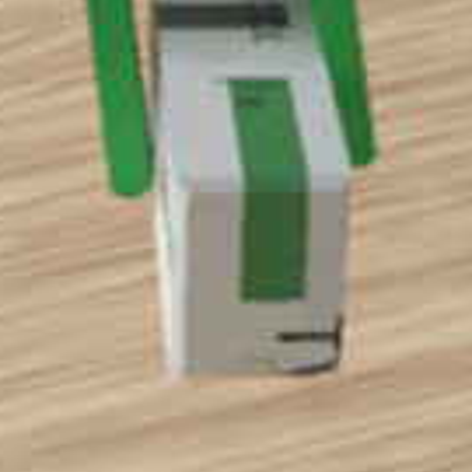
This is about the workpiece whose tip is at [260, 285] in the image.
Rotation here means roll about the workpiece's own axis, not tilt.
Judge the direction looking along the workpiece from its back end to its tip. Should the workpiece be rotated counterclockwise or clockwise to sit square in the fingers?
clockwise

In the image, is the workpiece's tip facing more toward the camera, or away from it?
toward
